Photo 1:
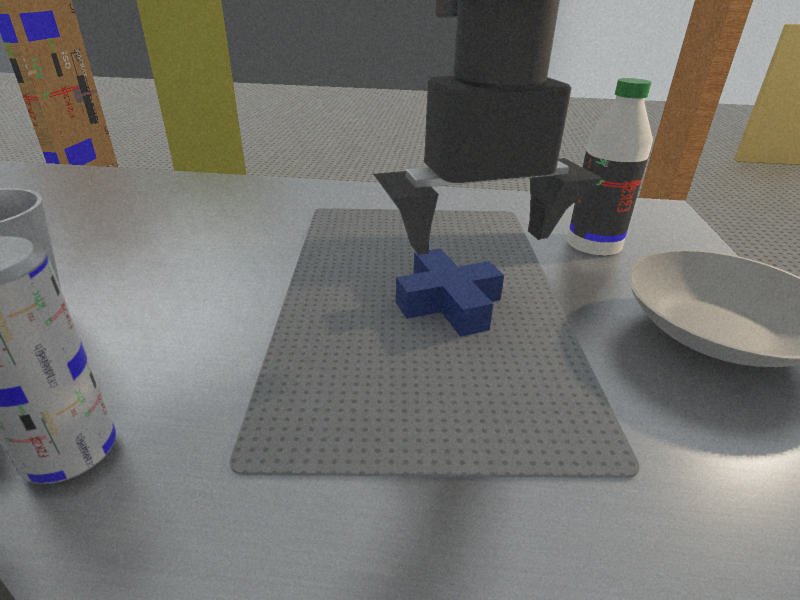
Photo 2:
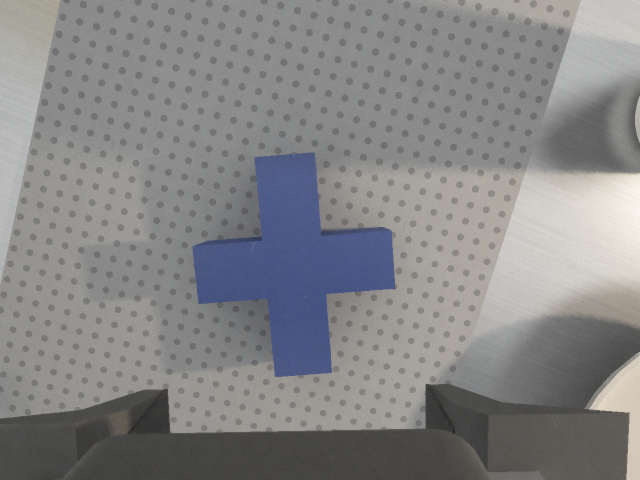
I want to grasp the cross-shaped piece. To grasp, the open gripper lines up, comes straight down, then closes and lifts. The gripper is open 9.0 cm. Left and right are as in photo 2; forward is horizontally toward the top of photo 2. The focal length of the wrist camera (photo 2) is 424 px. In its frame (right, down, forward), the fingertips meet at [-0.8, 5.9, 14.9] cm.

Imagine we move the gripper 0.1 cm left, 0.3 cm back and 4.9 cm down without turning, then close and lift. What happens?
The fingers miss it, and close on air.
